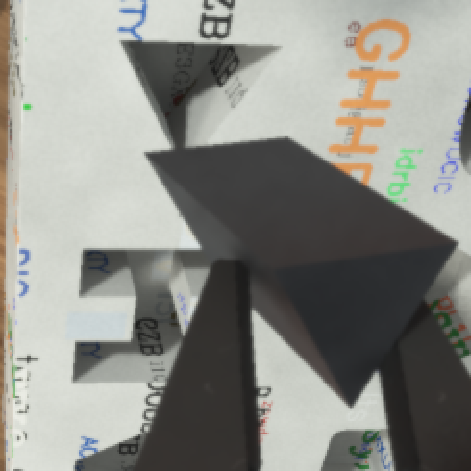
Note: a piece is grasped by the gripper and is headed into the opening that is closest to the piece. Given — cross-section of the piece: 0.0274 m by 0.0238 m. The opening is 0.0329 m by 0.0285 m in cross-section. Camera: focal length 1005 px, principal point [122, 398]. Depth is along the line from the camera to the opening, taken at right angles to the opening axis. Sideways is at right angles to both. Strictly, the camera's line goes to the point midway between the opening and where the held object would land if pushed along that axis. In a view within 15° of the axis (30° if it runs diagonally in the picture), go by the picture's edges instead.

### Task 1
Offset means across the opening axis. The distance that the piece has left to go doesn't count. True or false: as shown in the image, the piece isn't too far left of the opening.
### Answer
False
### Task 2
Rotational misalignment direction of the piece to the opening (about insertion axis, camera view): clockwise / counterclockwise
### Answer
counterclockwise
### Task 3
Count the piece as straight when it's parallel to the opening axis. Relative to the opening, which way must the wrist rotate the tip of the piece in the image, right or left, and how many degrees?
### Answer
Right, 14 degrees
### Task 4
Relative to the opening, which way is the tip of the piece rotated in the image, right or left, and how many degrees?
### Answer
Left, 14 degrees
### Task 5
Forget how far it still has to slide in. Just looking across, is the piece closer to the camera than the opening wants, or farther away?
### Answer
farther away
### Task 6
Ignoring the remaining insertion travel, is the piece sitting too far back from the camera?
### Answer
Yes.
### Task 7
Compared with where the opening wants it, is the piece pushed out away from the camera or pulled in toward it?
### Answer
Pushed out
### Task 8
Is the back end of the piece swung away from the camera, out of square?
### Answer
No
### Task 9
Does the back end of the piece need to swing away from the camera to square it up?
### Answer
Yes
